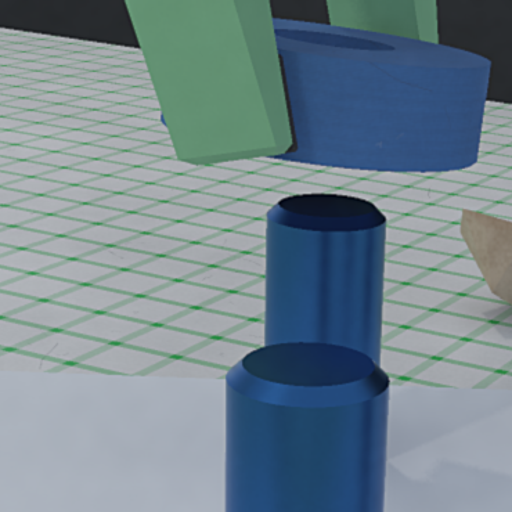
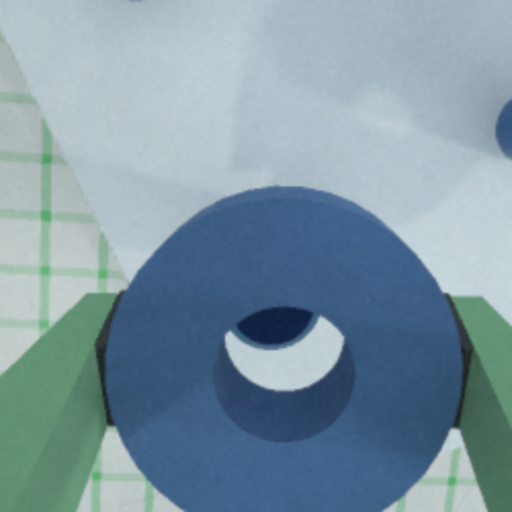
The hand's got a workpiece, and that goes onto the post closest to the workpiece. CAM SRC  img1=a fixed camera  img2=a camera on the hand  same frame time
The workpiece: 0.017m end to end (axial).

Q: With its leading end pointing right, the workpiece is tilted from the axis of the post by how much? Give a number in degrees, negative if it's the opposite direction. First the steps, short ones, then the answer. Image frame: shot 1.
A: Leading end at (321, 139)
10 mm back along its center line: (327, 81)
If it were straight, that would be at (322, 81)
The difference has a component of 4.7 px right
At about 5.92 px/mm, that's 4.7 / 5.92 = 0.8 mm
Its back end leans asin(0.8 / 10) = 5° that way, so its leading end points left
Answer: -5

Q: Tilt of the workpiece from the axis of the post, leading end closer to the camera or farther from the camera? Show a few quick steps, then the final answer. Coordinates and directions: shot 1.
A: Leading end at (321, 139)
10 mm back along its center line: (327, 81)
If it were straight, that would be at (322, 81)
The difference has a component of 0.6 px farther from the camera
At about 1.04 px/mm, that's 0.6 / 1.04 = 0.6 mm
Its back end leans asin(0.6 / 10) = 3° that way, so its leading end points closer to the camera
Answer: Closer
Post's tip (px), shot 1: (327, 205)
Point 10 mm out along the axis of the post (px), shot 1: (328, 148)
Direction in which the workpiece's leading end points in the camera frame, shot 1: [-0.14, 0.95, 0.29]
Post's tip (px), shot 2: (272, 305)
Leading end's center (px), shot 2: (284, 333)
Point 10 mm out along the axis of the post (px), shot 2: (276, 325)
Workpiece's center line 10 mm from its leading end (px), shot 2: (284, 356)
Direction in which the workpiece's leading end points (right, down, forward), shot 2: [-0.01, -0.11, 0.99]
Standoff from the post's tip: 11.8 mm
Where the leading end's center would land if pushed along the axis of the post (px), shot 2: (279, 309)
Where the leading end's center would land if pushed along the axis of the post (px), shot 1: (319, 206)
